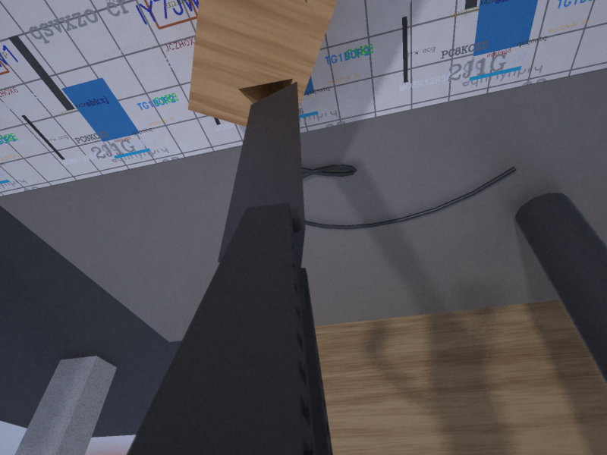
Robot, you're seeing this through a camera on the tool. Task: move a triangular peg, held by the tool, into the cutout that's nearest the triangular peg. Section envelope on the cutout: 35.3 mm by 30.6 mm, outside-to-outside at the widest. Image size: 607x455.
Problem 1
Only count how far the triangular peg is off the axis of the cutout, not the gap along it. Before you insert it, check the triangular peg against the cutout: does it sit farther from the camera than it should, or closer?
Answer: Closer

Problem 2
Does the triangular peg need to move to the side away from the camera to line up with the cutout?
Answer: Yes

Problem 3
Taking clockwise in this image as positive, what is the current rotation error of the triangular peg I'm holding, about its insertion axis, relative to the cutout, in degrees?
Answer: -15°

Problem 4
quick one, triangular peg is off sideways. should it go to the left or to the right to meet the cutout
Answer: to the left

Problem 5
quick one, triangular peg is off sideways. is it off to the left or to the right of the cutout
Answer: to the right

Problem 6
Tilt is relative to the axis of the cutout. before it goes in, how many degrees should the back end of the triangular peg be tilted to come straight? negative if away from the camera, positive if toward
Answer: -6°
